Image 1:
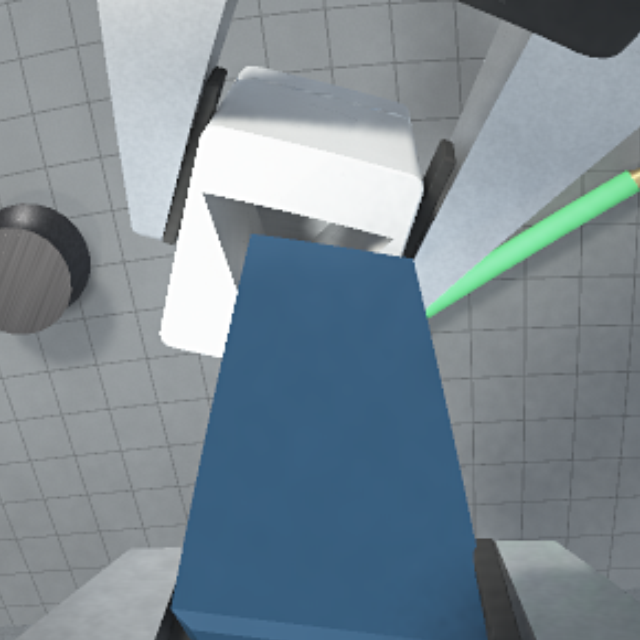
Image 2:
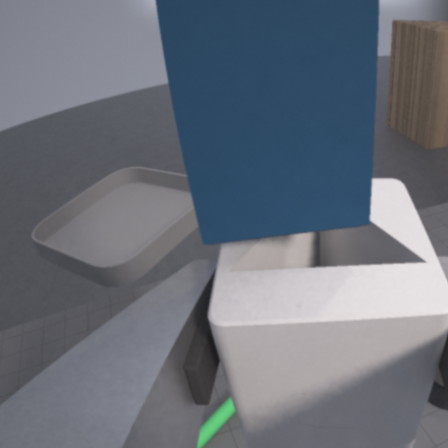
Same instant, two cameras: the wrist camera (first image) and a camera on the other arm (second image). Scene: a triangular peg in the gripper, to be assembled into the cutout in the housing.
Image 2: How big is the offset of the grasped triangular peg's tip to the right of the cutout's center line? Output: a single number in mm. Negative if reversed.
-6.5

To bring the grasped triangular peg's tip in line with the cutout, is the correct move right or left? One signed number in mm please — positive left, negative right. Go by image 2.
-6.5

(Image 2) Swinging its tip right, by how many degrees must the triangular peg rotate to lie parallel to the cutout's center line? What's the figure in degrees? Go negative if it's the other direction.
-1.1

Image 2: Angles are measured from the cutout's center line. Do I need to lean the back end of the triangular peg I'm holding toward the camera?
No.

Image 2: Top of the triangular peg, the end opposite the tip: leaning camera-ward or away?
Camera-ward

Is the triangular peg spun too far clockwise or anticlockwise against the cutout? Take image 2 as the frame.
anticlockwise

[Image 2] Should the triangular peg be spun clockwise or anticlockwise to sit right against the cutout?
clockwise
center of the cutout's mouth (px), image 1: (284, 264)
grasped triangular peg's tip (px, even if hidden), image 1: (324, 285)
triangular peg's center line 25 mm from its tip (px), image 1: (324, 357)
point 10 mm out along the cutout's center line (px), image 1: (279, 290)
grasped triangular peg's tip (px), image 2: (283, 212)
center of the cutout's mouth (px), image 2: (325, 233)
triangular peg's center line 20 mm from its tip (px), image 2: (272, 87)
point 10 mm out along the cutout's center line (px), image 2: (324, 178)
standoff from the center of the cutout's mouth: 4.3 mm
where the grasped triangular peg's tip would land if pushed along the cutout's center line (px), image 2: (284, 235)
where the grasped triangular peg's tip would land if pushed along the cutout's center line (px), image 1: (325, 274)

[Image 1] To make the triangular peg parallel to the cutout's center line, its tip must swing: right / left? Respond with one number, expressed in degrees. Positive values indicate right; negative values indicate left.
1.5
